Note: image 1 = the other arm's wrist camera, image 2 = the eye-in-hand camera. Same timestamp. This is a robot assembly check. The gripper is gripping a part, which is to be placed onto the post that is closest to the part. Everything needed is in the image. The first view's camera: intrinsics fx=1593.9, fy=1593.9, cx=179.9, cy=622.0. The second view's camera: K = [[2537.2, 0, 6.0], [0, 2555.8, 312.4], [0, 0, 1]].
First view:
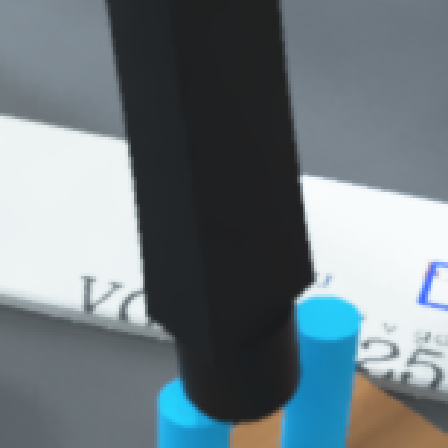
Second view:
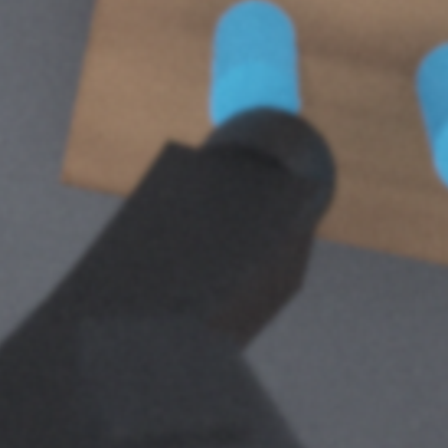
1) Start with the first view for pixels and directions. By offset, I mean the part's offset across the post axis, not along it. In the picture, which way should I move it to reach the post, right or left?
left
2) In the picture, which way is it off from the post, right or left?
right
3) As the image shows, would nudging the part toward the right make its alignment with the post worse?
Yes
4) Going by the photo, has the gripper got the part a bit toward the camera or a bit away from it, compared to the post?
A bit toward the camera, 1.3 mm.
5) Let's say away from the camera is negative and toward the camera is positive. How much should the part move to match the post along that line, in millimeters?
-1.3 mm
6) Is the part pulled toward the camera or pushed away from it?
pulled
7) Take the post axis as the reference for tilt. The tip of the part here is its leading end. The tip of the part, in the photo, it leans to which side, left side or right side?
right
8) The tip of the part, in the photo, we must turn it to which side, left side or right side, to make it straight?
left
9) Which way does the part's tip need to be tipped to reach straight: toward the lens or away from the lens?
Toward the lens, by 12°.
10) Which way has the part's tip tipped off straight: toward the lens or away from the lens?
Away from the lens, by 12°.
